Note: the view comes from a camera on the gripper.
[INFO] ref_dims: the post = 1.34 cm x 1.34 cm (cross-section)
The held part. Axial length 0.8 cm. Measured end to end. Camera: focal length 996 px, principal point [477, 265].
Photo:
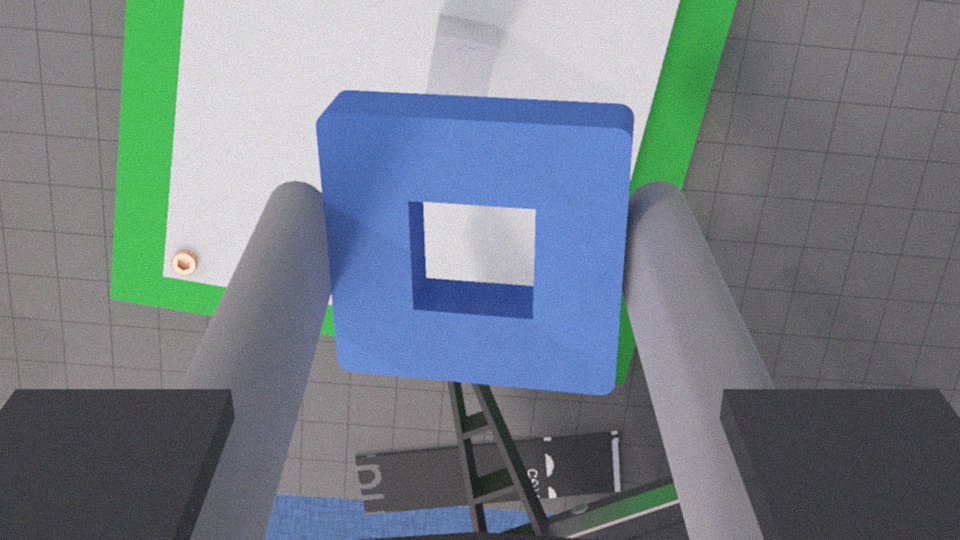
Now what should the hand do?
Tilt the held part's tail end 10 deg to the right and 6 deg toward the top of the picture, pivoting on its leading end. Turn it 11 deg clockwise, as seen from its tail end. Move the held part 3.2 mm to the left. Then push it straight on.

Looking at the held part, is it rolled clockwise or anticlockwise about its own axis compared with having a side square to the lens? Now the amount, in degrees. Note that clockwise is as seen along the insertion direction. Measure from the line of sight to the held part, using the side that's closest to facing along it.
17 deg anticlockwise

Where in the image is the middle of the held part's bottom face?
[482, 230]

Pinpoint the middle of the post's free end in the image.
[461, 70]

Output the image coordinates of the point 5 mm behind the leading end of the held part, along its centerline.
[476, 248]

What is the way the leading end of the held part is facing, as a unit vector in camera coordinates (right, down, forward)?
[0.17, -0.49, 0.86]

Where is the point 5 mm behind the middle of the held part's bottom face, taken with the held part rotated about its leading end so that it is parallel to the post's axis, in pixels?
[483, 245]

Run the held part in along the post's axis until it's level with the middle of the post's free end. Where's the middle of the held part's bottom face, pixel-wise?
[475, 74]
